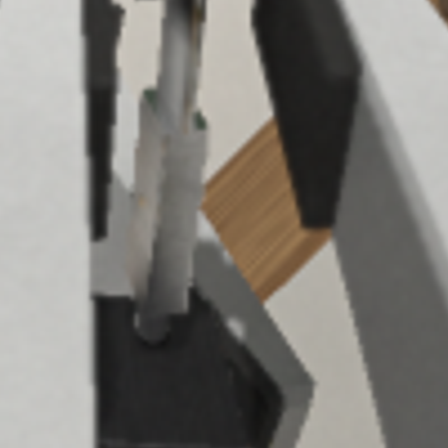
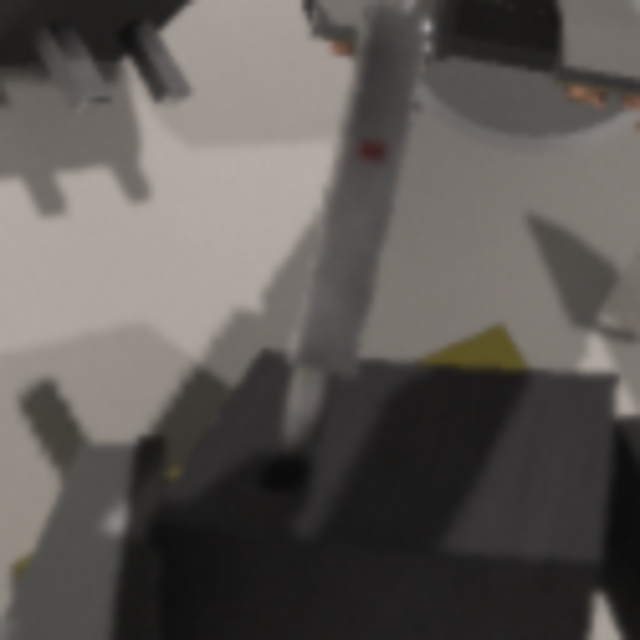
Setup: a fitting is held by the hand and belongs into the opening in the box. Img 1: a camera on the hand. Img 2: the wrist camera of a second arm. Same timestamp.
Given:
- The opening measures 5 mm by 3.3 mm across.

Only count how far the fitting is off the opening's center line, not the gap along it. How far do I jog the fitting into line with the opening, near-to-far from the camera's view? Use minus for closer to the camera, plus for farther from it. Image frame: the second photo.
-1.3 mm
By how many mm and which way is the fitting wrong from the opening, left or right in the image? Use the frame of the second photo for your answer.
1.0 mm right
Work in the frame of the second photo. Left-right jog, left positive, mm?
1.0 mm
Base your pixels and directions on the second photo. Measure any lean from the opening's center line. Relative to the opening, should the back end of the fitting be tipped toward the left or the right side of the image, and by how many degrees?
Toward the left side, 12 degrees
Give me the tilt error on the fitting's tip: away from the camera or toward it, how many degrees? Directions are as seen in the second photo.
Toward the camera, 12°
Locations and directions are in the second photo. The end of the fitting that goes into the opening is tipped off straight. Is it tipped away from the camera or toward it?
toward
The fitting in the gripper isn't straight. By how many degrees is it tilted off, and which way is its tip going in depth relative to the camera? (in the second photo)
12°, tip toward the camera
